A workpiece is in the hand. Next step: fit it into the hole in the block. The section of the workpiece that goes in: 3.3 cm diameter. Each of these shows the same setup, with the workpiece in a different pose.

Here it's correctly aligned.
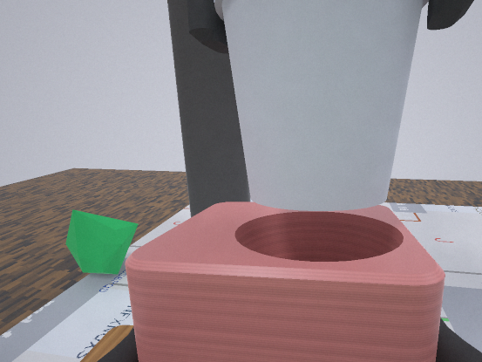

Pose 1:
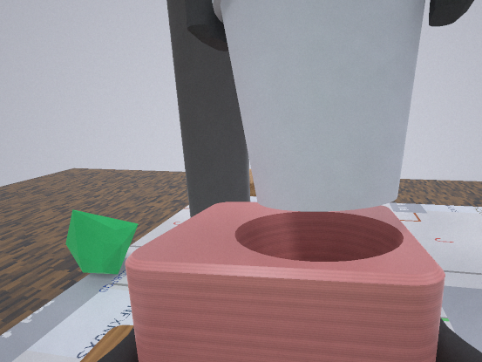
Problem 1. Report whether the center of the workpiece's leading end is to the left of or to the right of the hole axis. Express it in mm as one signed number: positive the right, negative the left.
+2.0
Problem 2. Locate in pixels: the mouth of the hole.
(316, 230)
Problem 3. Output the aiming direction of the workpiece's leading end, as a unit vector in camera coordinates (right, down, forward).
[0.06, 0.98, 0.21]
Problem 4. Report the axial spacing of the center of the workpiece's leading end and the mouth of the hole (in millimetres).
9.2 mm

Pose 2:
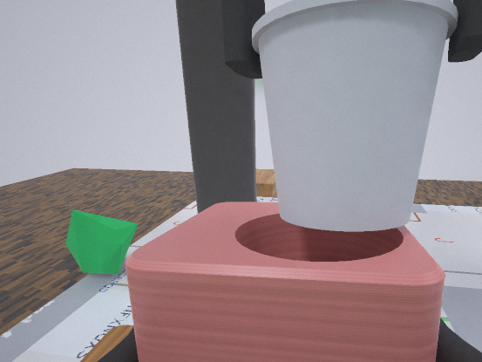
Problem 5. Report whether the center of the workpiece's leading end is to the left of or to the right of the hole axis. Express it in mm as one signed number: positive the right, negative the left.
+6.5
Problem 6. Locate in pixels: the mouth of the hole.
(316, 230)
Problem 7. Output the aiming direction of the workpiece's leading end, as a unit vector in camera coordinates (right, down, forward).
[0.01, 0.98, 0.20]
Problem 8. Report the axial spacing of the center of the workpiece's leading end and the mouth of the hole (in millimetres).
3.2 mm

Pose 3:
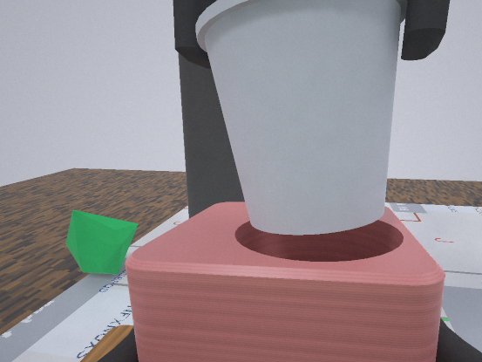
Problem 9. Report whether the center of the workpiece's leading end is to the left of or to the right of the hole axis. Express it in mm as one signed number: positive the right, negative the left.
-0.3
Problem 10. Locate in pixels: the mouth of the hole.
(316, 230)
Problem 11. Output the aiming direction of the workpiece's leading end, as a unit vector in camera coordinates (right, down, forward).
[0.11, 0.97, 0.22]
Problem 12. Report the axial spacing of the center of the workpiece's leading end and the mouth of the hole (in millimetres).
4.3 mm

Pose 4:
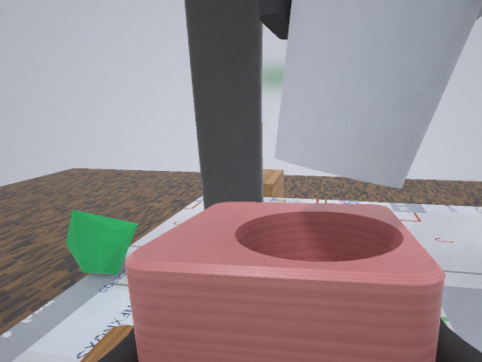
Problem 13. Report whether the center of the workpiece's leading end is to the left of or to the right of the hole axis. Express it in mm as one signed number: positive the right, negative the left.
+4.8
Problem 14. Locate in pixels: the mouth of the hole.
(316, 230)
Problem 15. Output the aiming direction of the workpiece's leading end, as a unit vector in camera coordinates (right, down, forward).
[-0.22, 0.95, 0.20]
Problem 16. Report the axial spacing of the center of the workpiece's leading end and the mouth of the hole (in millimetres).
14.3 mm

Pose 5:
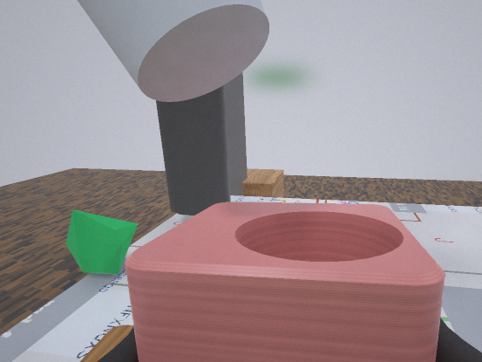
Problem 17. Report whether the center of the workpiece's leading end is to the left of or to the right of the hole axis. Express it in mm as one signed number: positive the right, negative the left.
-25.5
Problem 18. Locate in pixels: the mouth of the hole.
(316, 230)
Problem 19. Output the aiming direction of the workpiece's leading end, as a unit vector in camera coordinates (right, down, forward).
[0.48, 0.88, 0.03]
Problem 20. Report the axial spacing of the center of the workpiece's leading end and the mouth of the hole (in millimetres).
40.8 mm

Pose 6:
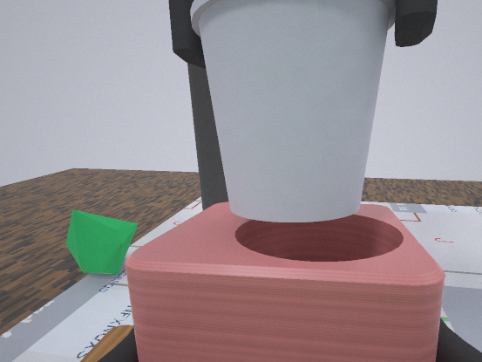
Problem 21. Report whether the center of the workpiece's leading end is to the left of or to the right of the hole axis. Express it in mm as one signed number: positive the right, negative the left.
-5.7
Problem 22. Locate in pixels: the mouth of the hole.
(316, 230)
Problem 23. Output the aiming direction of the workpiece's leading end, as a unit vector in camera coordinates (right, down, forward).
[0.02, 0.97, 0.22]
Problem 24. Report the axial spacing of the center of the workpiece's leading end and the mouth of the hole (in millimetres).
5.9 mm

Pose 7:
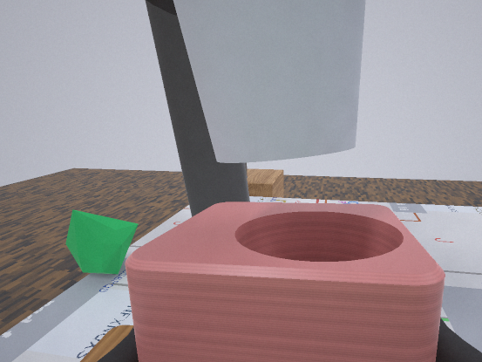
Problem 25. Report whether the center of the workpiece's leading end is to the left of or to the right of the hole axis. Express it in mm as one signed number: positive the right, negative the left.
-7.7
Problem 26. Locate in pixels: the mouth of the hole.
(316, 230)
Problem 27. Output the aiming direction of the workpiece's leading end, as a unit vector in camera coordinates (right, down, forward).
[0.10, 0.96, 0.25]
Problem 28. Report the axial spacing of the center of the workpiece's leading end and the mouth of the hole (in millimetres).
19.6 mm
